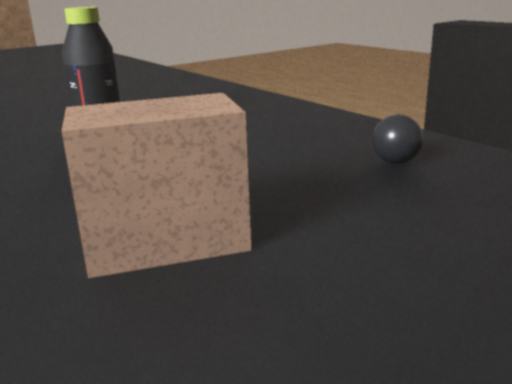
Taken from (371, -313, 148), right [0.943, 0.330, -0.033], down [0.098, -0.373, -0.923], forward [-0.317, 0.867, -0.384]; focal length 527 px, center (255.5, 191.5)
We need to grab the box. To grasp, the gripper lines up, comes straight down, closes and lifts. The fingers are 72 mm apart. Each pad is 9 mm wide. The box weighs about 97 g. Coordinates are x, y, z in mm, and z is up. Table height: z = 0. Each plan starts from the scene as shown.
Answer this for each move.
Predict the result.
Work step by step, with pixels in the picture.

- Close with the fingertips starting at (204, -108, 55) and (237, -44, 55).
Open fingertips: (84, 177) and (197, 144)
Their height above the table: 55 mm
Way in: a finger hits the box at (76, 130).
Answer: A finger hits the box on the way in.

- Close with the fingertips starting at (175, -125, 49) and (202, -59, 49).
Open fingertips: (15, 196) and (134, 158)
Their height above the table: 49 mm
Way in: a finger hits the box at (134, 102).
Answer: A finger hits the box on the way in.

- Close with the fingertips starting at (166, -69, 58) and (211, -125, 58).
Open fingertips: (69, 144) and (74, 185)
Their height above the table: 58 mm
Way in: clear.
The fingers overlap it by 23 mm from their tips.
Width at the pads: 52 mm
Once gripped, the pads press on it head-on.
Weight: about 97 g
Center of mass: (159, 179), 45 mm horizontally from the middle of where it's gripped
The pads can hold that.
Answer: It's held firmly, and lifts cleanly.

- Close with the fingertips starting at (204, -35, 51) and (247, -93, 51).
Open fingertips: (156, 143) and (173, 183)
Their height above the table: 51 mm
Way in: clear.
The fingers overlap it by 30 mm from their tips.
Width at the pads: 51 mm
Once gripped, the pads press on it head-on.
Weight: about 97 g
Center of mass: (159, 179), 4 mm horizontally from the middle of where it's gripped
The pads can hold that.
Answer: It's held firmly, and lifts cleanly.

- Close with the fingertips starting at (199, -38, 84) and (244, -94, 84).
Open fingertips: (141, 92) and (162, 120)
Their height above the table: 84 mm
Way in: clear.
Between the pads: nothing. They close 2 mm short of it.
Answer: The fingers miss it, and close on air.

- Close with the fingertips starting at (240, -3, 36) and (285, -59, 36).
Open fingertips: (229, 155) and (267, 193)
Their height above the table: 36 mm
Way in: clear.
Between the pads: nothing. They close 2 mm to the side of it.
Answer: The fingers miss it, and close on air.
